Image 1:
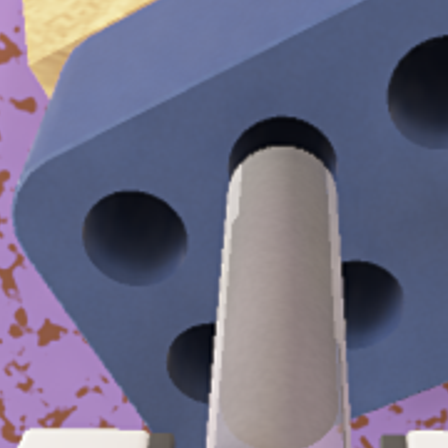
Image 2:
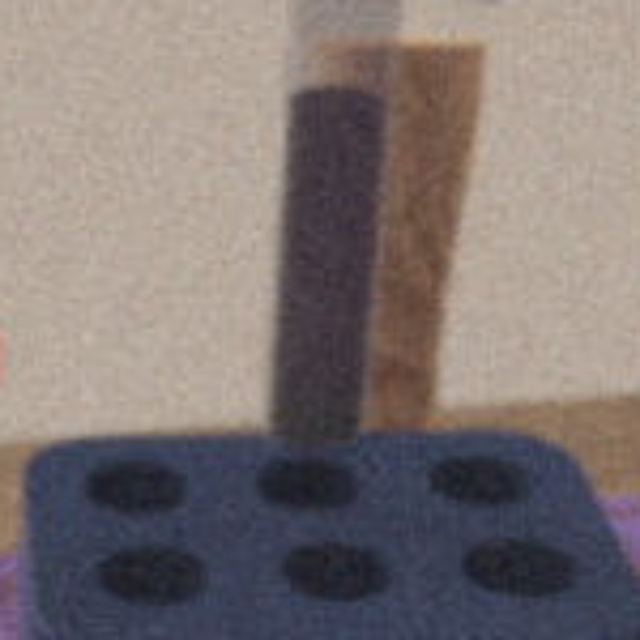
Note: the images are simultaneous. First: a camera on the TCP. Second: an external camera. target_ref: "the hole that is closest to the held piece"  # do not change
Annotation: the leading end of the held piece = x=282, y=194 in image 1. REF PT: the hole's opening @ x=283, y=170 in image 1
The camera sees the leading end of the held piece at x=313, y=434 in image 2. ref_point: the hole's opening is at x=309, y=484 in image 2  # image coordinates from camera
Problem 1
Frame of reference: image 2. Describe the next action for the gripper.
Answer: It's lined up and straight, so guide it straight in.
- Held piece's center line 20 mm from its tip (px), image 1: x=281, y=280
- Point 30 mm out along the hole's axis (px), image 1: x=279, y=295
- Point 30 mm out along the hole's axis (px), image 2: x=324, y=261
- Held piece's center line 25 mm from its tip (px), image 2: x=326, y=246
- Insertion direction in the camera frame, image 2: [-0.02, 0.88, 0.47]
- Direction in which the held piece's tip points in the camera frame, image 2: [-0.02, 0.88, 0.47]
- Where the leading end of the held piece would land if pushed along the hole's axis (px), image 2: x=310, y=483
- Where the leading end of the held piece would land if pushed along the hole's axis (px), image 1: x=283, y=169
